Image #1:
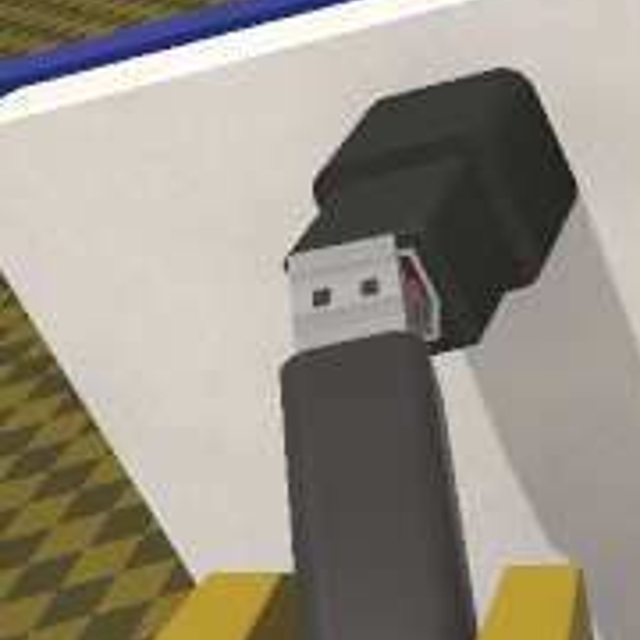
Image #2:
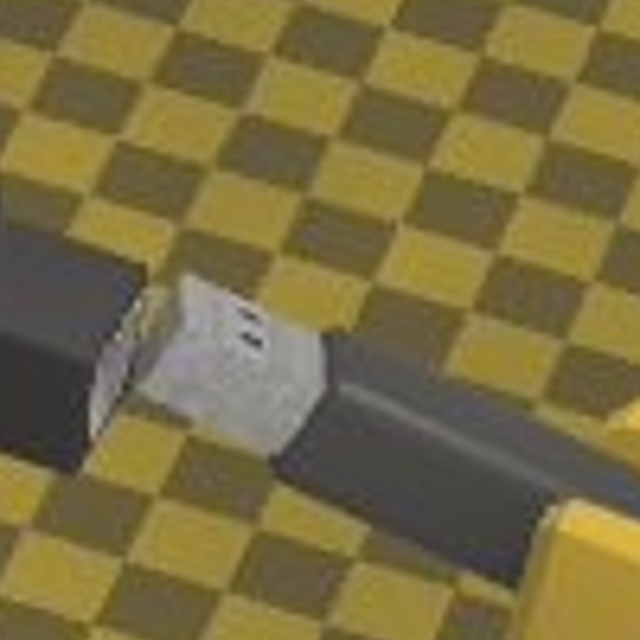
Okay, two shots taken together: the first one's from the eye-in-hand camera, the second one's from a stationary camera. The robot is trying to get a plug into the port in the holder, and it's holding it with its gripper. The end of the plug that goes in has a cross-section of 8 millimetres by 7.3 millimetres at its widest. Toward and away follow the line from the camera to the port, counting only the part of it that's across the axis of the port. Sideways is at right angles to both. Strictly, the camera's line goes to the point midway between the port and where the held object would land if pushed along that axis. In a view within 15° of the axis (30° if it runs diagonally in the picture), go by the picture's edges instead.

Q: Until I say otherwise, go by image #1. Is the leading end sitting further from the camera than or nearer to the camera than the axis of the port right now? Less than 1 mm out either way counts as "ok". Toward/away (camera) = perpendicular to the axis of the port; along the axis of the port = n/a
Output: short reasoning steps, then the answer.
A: Image #1: leading end at (350,274), port at (381,304)
Image #2: leading end at (158,334), port at (113,372)
Let g be the gap along the axis, d the offset away from image #1's camera, and s the offset to the right in image #1
s ≈ -3.4 mm
In image #1 it looks -1.0 mm out along the axis: 0.59 g + 0.8 d + 0.01 s = -1.0
In image #2 it looks 2.3 mm out along the axis: 0.98 g - 0.03 d + 0.19 s = 2.3
Solving: g = 2.9 mm, d = -3.3 mm
=> nearer

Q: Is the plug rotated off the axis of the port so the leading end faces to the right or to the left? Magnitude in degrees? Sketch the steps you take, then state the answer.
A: Leading end at (350,274)
30 mm back along its center line: (384,569)
If it were straight, that would be at (197,502)
The difference has a component of 196.4 px to the right
At about 15.18 px/mm, that's 196.4 / 15.18 = 12.9 mm
Its tail end leans asin(12.9 / 30) = 25° that way, so its leading end points to the left
=> left, 25°

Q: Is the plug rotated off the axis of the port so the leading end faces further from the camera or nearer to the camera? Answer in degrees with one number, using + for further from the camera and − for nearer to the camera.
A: -2

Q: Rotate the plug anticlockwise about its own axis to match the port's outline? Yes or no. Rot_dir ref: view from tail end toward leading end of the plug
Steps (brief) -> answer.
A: Across its leading end, its midline runs from (297,285) to (402,263)
Matched to the port, that would run from (302,293) to (397,254)
So it's rolled about 15° clockwise
=> yes
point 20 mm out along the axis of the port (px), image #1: (293,444)
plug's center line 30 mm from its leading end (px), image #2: (514,500)
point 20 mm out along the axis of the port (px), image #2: (366,459)
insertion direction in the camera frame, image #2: [-0.91, -0.31, 0.28]
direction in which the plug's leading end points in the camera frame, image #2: [-0.90, -0.42, -0.15]
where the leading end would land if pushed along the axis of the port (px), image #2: (122,322)
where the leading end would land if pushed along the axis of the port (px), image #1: (362,256)

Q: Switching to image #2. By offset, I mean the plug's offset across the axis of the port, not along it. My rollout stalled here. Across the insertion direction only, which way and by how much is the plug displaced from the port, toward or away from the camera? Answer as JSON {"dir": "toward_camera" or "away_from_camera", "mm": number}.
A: {"dir": "toward_camera", "mm": 2.8}
